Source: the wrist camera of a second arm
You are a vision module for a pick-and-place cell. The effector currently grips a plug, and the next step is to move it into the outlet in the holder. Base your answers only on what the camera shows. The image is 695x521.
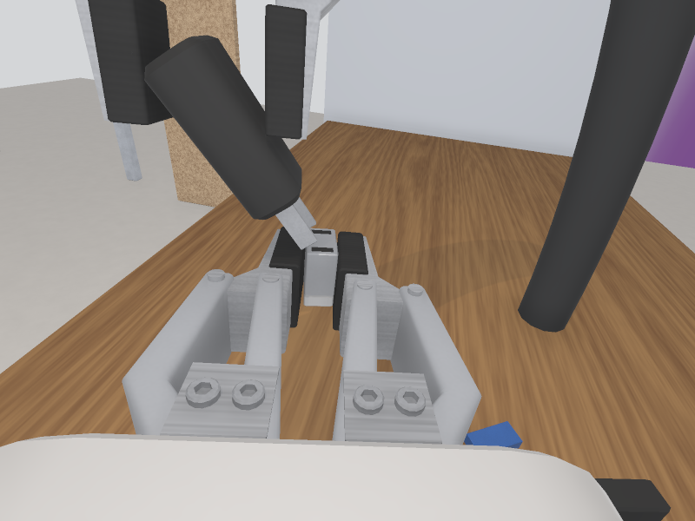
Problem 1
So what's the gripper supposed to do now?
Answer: Swing the plug's tail end 35 deg right, pivoting on its leading end. Move the plug 4.4 mm right and 4.6 mm away from the camera. Then slide it straight in.
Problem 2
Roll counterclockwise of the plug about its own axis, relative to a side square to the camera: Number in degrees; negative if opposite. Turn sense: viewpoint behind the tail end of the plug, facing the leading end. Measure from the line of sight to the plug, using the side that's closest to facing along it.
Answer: -15
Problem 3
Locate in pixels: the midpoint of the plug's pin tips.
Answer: [309, 236]
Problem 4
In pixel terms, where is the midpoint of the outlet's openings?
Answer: [321, 240]
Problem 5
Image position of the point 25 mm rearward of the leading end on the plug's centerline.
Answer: [266, 175]
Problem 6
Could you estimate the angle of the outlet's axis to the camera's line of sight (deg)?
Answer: 60
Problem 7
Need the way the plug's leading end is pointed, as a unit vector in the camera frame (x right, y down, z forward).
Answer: [0.47, 0.71, 0.52]
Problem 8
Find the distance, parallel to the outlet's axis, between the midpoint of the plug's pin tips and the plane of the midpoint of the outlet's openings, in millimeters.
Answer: 4.0 mm
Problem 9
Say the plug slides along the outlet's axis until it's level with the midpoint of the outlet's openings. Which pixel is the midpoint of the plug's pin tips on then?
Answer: [308, 245]
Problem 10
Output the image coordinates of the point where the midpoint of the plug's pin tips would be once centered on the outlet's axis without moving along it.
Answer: [322, 230]
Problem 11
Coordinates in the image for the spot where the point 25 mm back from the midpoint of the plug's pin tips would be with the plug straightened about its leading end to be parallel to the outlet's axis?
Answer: [313, 165]
